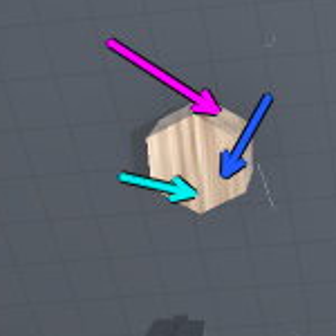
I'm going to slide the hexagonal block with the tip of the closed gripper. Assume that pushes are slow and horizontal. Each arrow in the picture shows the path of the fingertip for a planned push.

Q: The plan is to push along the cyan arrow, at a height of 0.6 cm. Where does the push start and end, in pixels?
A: From (122, 176) to (191, 193)

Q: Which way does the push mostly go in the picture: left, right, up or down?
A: right

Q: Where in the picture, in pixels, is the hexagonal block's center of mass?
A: (202, 155)

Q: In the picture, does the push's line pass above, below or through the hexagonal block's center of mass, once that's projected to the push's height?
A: Below it

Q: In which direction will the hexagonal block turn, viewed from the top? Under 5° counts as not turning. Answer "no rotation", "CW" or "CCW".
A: CCW
